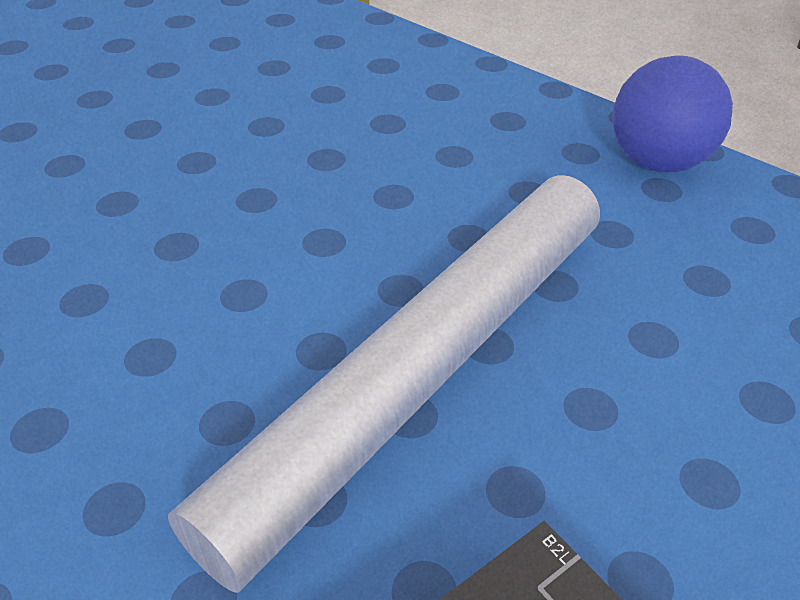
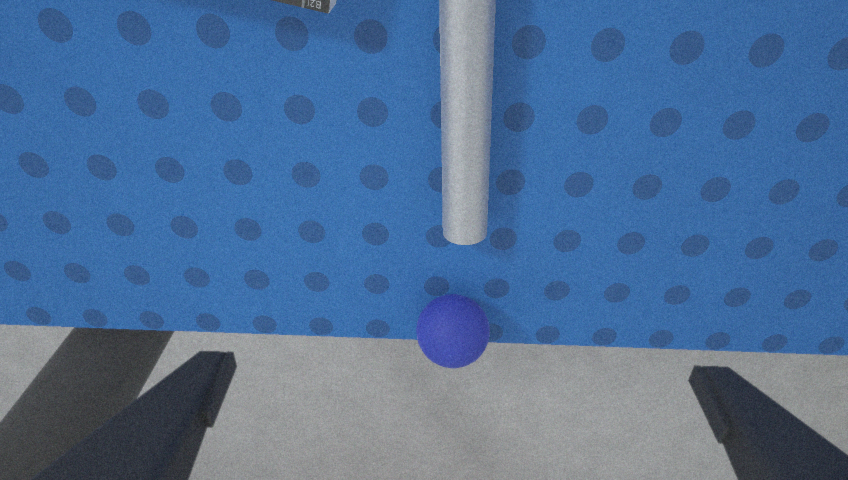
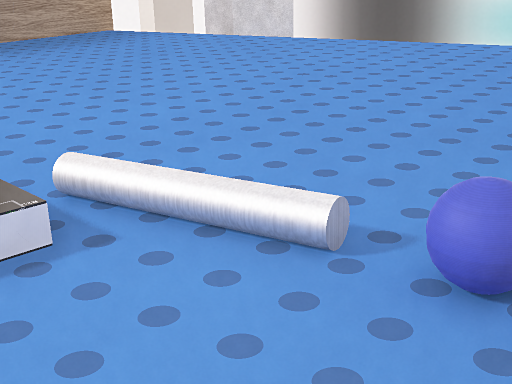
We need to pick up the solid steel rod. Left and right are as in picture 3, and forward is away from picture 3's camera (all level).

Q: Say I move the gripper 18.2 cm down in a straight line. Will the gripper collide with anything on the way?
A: Yes
